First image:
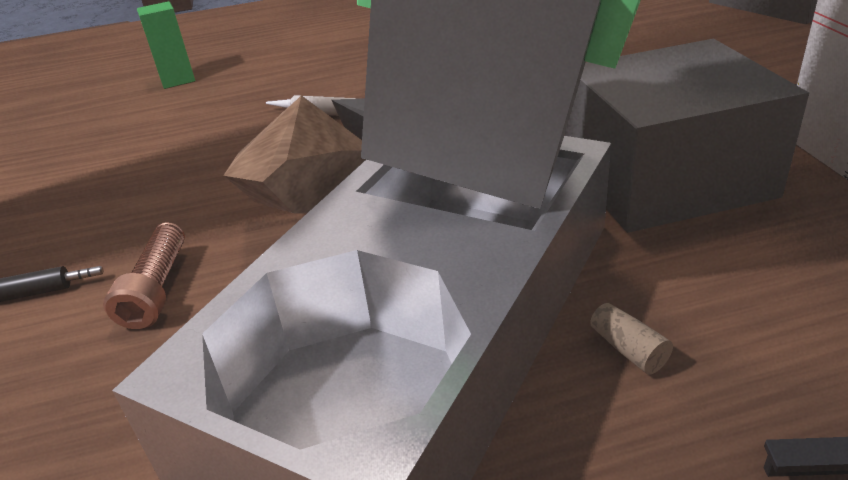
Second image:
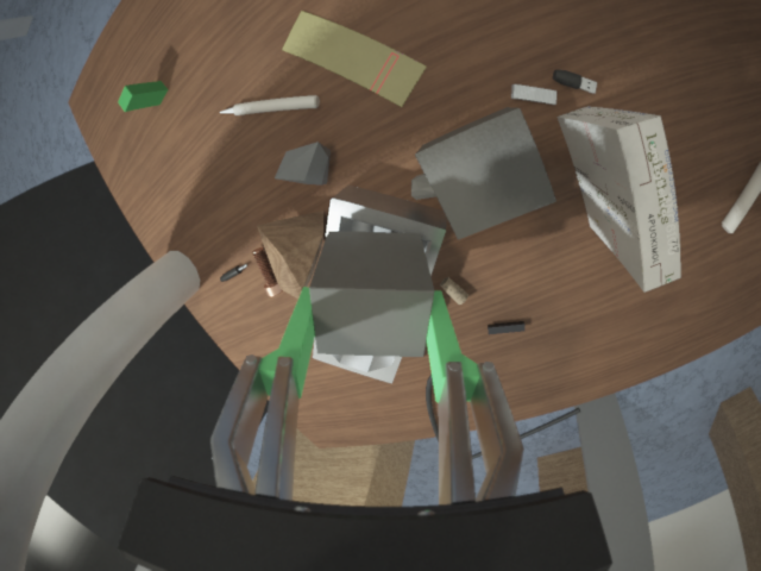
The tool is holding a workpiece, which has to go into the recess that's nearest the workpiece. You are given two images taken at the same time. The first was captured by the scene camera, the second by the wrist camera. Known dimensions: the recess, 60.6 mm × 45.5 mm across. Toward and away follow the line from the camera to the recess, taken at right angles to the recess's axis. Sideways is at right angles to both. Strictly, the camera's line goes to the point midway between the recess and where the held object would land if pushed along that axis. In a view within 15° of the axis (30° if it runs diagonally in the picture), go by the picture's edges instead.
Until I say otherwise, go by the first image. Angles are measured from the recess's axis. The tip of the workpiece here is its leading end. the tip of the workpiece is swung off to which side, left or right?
left
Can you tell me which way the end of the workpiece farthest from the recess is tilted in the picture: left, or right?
Right
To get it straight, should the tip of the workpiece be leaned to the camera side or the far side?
Lean it 4° to the camera side.
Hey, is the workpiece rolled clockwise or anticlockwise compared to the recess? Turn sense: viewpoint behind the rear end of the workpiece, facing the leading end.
anticlockwise
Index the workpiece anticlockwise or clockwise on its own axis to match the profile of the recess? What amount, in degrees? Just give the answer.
10° clockwise
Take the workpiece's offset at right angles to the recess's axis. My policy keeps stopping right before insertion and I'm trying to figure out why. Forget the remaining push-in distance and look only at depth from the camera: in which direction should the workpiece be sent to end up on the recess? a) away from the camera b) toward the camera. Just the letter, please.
b
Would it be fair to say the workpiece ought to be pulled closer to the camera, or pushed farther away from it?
pulled
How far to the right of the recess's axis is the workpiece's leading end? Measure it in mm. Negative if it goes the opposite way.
-1
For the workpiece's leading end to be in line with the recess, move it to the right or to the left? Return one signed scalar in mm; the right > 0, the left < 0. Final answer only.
1
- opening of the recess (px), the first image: (471, 172)
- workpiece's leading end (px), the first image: (466, 149)
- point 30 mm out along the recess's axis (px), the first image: (467, 91)
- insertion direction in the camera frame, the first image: [0.09, 0.80, 0.59]
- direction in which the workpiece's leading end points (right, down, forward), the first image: [-0.11, 0.75, 0.65]
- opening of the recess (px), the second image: (378, 258)
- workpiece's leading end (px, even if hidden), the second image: (373, 261)
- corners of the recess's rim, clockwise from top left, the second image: (342, 218), (428, 242), (411, 296), (334, 273)
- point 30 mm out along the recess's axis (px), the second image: (367, 280)
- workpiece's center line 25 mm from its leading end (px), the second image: (372, 281)
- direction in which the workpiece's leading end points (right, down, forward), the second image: [0.00, -0.55, 0.84]
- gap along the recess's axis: 8 mm
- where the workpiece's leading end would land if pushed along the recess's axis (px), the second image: (376, 256)
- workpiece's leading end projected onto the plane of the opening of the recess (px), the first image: (468, 169)
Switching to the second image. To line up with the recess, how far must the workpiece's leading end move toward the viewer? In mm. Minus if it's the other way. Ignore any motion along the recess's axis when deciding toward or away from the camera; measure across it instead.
-1
